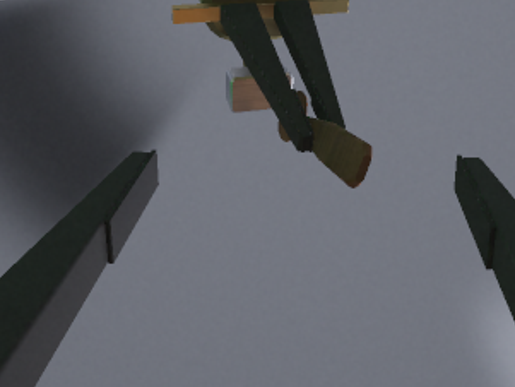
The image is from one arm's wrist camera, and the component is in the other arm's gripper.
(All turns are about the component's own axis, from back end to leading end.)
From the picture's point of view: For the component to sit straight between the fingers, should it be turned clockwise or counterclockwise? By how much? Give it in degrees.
counterclockwise, 26°
